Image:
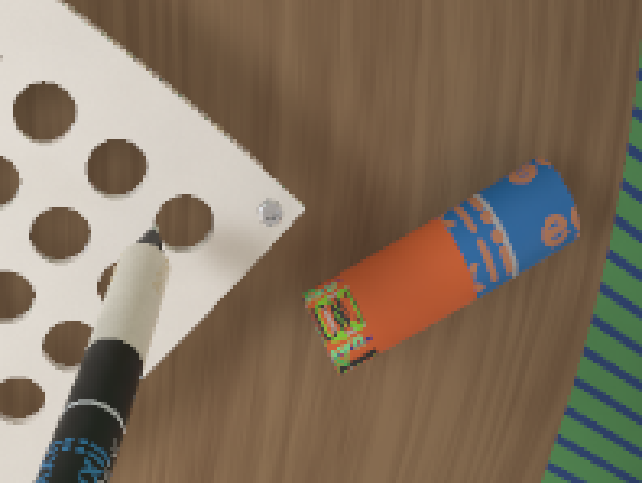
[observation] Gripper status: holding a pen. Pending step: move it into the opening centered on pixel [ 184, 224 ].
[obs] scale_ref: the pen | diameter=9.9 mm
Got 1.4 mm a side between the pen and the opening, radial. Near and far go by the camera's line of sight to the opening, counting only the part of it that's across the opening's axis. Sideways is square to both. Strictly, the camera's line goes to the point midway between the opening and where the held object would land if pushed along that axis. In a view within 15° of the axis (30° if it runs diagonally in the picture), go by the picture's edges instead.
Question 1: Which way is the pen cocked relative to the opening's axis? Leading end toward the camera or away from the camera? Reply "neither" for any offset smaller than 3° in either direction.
neither
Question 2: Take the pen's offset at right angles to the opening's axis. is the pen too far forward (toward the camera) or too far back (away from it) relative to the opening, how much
too far forward, 3.5 mm
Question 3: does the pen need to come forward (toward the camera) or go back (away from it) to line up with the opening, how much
back, 3.5 mm
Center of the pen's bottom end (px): (155, 227)
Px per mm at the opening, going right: 4.8
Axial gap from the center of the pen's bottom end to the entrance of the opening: 4.5 mm
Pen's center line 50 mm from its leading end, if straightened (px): (192, 358)
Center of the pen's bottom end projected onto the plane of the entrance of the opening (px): (152, 218)
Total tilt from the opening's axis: 16°
